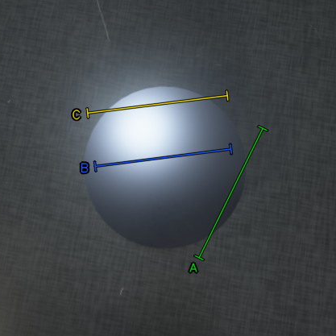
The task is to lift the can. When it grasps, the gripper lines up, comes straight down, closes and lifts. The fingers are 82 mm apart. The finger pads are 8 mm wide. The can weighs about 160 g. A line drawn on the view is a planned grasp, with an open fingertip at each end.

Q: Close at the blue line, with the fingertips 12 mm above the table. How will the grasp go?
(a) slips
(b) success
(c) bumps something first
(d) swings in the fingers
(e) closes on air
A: c
